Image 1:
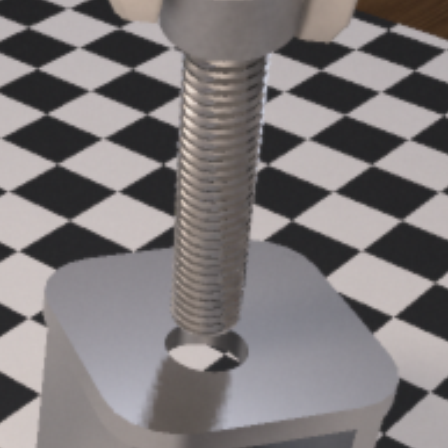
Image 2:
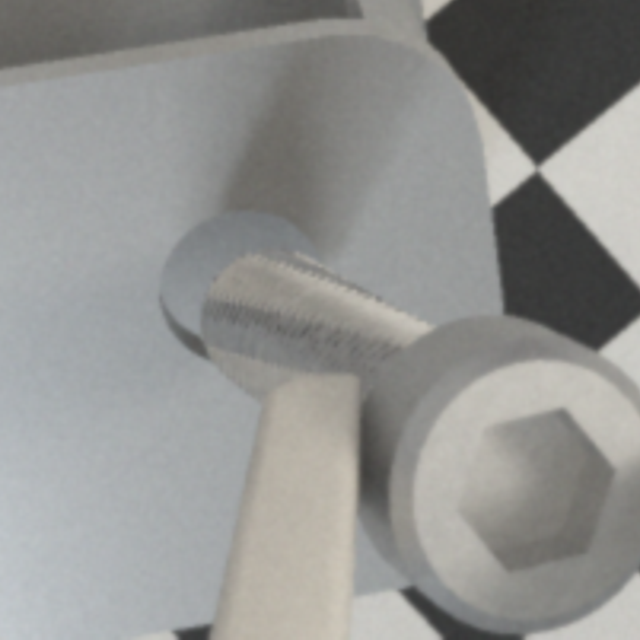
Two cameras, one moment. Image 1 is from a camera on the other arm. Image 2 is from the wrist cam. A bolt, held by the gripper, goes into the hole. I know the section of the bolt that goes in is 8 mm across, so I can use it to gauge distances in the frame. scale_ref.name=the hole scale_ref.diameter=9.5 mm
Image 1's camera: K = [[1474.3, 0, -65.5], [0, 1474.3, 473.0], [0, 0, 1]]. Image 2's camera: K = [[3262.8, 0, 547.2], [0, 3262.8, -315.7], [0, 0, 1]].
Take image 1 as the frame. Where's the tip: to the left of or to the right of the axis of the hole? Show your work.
Tip at (205, 311), hole at (206, 346)
Gap along the axis ≈ 5.1 mm
Pushed straight in, it lands at (199, 349)
Its miss has a component of 7.0 px left
Scale that way ≈ 8.96 px/mm
Offset = 7.0 / 8.96 = 0.8 mm
Answer: left
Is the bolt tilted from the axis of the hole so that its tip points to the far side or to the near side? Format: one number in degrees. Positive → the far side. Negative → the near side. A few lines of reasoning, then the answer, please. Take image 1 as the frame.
If it were straight, the bolt would be seen about 56° from end-on
It's seen about 40° from end-on
Its back end leans 56 - 40 = 16° to the near side, so its tip points to the far side
Answer: 16
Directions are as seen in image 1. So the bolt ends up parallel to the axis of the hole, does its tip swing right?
no
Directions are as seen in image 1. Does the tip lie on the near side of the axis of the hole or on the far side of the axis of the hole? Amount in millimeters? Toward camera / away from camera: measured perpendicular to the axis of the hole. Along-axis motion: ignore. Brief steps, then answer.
Image 1: tip at (205, 311), hole at (206, 346)
Image 2: tip at (266, 317), hole at (242, 288)
Let g be the gap along the axis, d the offset away from image 1's camera, and s the offset to the right in image 1
s ≈ -0.8 mm
In image 1 it looks 3.8 mm out along the axis: 0.82 g + 0.57 d = 3.8
In image 2 it looks 1.0 mm across the axis (right is positive): -0.52 d - 0.85 s = 1.0
Solving: g = 5.1 mm, d = -0.6 mm
Answer: 0.6 mm to the near side
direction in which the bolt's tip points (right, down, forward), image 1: [0.10, 0.56, 0.82]
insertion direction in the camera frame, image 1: [-0.03, 0.75, 0.66]
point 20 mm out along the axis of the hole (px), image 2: (270, 440)
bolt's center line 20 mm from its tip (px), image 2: (361, 378)
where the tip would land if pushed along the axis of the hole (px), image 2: (259, 281)
